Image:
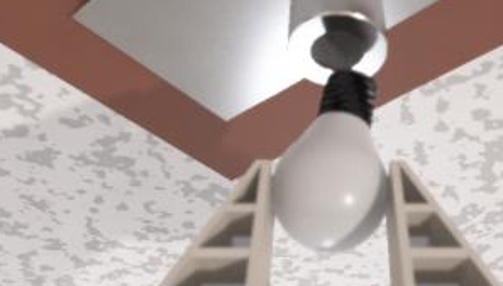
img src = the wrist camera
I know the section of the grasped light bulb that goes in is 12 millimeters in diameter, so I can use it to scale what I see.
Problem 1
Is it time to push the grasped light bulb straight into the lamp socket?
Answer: No. Tilt the grasped light bulb's tail end 10.9 degrees right and 5.6 degrees to the near side, pivoting on its leading end. Shift the grasped light bulb 3.1 mm left and 4.2 mm to the near side. Then guide it straight in.
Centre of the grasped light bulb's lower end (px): (351, 83)
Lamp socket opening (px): (337, 51)
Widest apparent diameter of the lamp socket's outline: 56 px
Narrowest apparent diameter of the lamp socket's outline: 40 px
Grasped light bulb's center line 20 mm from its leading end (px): (335, 162)
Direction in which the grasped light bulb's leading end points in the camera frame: [0.19, -0.74, 0.65]
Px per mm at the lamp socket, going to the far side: 3.2
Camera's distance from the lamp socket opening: 12.3 cm
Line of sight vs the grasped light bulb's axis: 53.6 degrees
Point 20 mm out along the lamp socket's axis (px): (338, 120)
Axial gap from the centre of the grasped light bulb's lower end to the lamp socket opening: 6.1 mm
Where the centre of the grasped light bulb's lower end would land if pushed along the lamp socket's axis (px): (350, 64)
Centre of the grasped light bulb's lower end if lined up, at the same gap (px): (337, 71)
